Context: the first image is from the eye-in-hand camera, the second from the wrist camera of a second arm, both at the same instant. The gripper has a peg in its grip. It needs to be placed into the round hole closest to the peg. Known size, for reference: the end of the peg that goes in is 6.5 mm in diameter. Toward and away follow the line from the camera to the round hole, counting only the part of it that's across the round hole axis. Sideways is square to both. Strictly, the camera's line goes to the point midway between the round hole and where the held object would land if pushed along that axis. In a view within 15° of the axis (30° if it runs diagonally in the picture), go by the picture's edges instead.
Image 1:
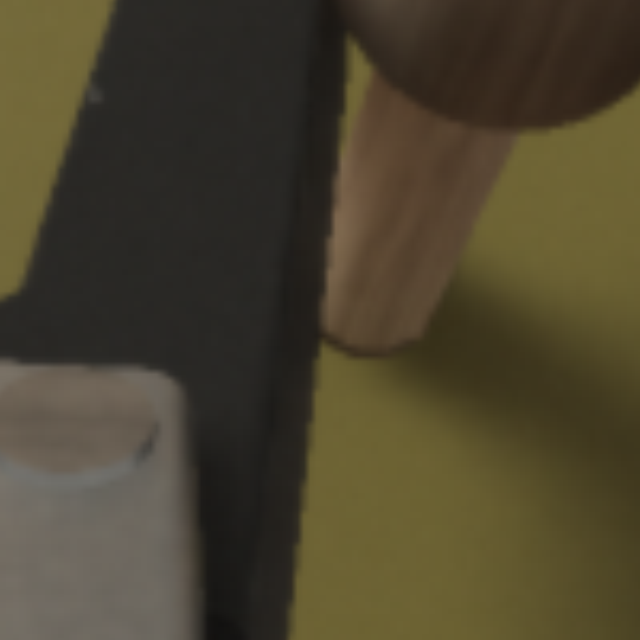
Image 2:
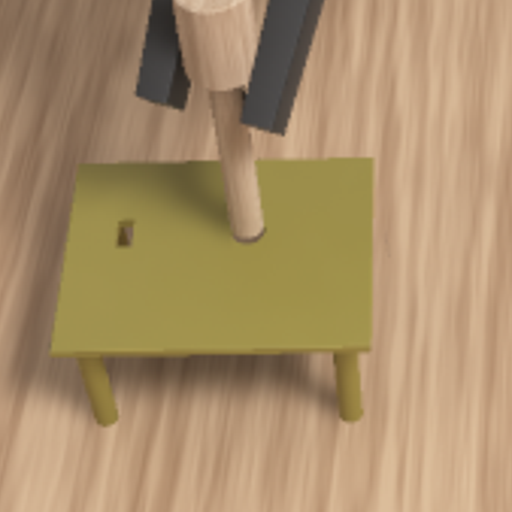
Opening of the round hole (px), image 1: (367, 288)
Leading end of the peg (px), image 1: (371, 280)
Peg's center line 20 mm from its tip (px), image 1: (425, 151)
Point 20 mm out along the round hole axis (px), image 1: (421, 160)
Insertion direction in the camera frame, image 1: [-0.12, 0.49, 0.86]
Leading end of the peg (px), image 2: (247, 226)
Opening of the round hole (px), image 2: (247, 231)
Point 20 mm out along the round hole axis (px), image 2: (237, 162)
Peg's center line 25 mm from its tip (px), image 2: (233, 137)
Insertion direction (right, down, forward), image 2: [0.04, 0.58, 0.81]
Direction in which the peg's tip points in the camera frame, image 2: [0.04, 0.58, 0.81]
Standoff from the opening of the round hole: 1.5 mm
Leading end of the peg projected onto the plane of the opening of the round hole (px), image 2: (248, 231)
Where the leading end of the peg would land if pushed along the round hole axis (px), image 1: (367, 289)

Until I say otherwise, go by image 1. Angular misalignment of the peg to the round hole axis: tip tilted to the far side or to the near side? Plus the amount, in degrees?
0 degrees
